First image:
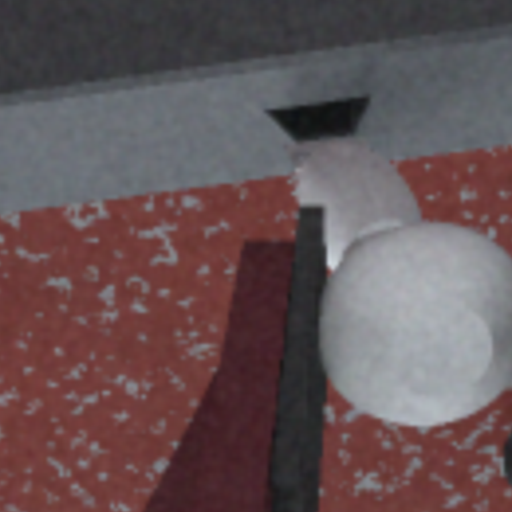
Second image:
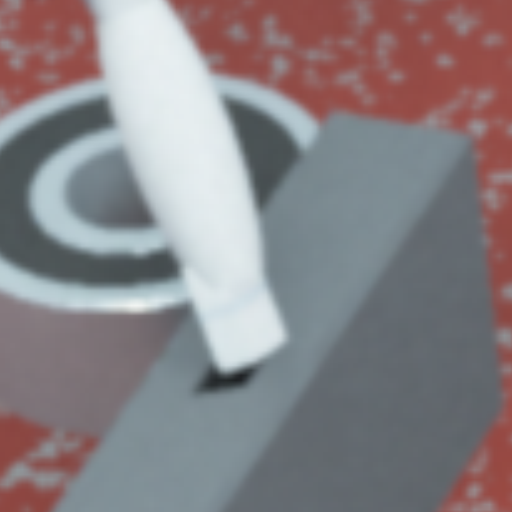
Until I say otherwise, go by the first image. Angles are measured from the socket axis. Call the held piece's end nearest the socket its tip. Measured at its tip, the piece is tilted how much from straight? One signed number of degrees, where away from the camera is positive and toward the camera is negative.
+24°
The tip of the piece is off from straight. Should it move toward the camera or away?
toward
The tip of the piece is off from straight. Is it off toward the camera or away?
away
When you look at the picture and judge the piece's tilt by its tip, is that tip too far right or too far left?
The tip is too far left.
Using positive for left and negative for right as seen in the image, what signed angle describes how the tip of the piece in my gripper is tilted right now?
9°
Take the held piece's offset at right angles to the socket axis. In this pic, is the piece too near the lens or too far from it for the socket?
Too far
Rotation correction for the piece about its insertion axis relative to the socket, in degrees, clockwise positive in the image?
-8
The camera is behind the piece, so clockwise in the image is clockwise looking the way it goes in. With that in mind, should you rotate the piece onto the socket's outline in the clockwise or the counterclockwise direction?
Rotate it in the counterclockwise direction.
